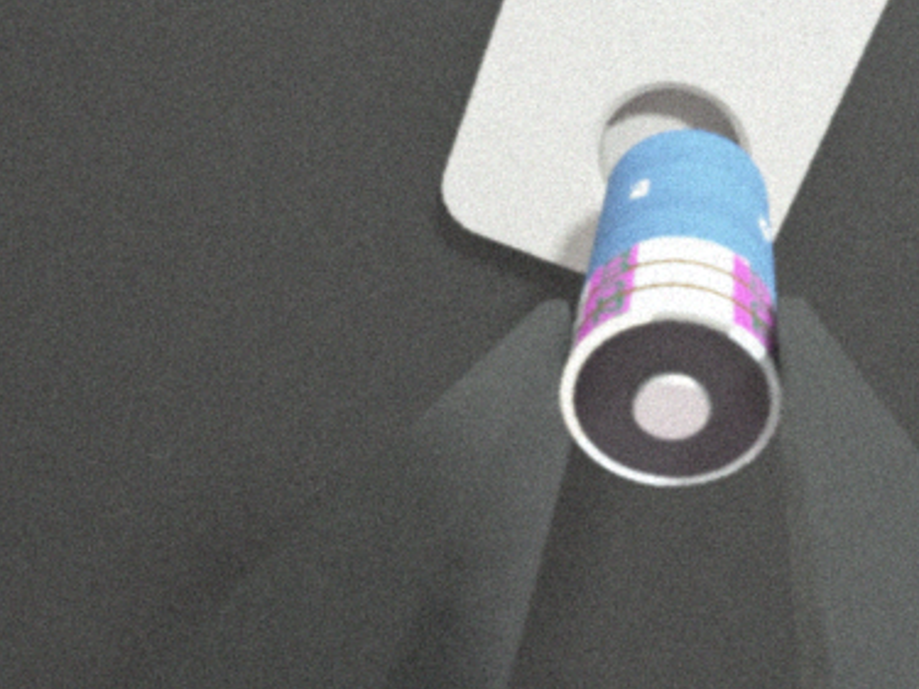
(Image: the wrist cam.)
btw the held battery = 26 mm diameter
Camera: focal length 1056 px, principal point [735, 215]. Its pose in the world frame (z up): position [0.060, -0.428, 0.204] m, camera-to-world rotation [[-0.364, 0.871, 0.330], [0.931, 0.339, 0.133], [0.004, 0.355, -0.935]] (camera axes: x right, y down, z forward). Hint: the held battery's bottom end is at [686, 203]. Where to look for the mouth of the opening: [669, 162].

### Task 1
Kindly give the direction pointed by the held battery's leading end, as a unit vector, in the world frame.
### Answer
[-0.12, -0.05, -0.99]
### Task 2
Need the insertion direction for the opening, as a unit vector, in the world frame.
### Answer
[0.00, 0.00, -1.00]
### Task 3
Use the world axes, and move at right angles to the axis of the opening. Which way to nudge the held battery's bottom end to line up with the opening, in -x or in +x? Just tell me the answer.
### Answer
+x
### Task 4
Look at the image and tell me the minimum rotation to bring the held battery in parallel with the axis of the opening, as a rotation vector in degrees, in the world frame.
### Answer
[3, -7, 0]
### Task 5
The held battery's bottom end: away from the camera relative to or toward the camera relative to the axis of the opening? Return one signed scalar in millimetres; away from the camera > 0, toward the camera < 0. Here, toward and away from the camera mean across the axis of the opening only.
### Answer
-4.0
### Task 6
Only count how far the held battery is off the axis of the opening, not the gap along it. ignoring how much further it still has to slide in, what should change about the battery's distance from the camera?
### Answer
make it farther
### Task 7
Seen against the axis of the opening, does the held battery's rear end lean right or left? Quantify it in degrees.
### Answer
Right, 1°
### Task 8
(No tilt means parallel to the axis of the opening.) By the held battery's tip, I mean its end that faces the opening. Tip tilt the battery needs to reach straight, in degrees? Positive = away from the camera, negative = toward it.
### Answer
+8°
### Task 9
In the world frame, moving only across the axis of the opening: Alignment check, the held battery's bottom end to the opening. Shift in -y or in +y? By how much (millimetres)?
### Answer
-y, 3.0 mm
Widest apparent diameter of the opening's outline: 146 px
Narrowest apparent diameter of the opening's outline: 138 px
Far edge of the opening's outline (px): [659, 229]
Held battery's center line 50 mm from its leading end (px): [671, 403]
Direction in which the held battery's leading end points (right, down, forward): [0.00, -0.48, 0.88]
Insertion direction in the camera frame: [0.00, -0.36, 0.93]
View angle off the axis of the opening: 18°
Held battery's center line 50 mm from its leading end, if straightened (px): [669, 354]
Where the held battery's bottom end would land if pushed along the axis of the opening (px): [693, 145]
